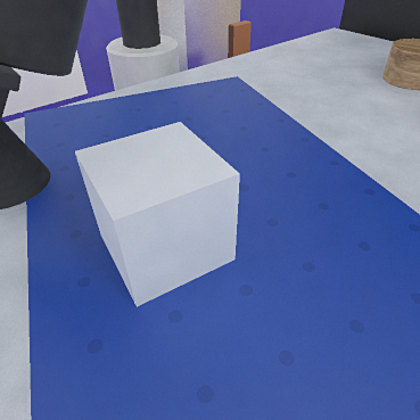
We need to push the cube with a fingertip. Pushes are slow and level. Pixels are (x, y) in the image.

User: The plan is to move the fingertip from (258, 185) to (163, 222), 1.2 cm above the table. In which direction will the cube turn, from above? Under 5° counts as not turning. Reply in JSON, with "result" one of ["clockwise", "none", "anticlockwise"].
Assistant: {"result": "anticlockwise"}
